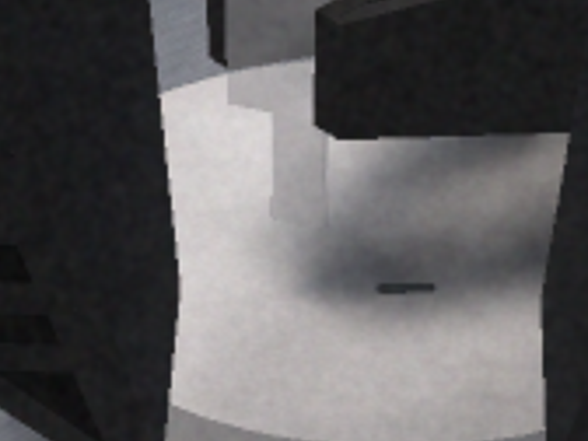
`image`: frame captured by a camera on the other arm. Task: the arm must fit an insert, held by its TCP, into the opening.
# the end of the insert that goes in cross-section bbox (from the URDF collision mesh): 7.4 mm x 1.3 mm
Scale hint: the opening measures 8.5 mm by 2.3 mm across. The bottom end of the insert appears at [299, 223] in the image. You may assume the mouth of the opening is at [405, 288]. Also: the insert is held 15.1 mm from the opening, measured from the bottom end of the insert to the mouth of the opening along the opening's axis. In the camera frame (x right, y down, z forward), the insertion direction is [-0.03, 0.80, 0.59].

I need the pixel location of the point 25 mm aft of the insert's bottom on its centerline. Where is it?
[300, 43]

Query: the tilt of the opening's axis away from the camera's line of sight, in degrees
55°

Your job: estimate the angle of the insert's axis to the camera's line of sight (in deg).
57°

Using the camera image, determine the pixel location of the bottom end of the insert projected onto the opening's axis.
[411, 194]

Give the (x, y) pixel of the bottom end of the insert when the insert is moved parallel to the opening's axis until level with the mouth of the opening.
[298, 318]

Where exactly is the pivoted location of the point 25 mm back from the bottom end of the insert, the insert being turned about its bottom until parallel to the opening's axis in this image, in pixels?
[300, 43]

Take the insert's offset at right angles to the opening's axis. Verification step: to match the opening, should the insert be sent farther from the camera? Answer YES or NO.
YES

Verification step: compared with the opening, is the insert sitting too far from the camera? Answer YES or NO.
NO

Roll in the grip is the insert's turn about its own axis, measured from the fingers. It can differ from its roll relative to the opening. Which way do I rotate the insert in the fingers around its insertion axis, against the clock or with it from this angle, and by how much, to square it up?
With the clock, 32°

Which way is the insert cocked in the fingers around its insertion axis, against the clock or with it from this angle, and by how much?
Against the clock, 32°

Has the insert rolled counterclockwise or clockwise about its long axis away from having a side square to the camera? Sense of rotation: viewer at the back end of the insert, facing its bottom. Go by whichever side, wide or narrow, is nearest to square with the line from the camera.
Clockwise

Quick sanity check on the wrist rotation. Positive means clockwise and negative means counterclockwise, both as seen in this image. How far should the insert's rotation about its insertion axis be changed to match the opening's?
-24°

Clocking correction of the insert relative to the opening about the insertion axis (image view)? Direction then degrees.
CCW 24 deg

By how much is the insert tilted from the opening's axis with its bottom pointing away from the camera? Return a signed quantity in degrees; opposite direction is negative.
0

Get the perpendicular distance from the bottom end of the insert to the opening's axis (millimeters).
16.4 mm
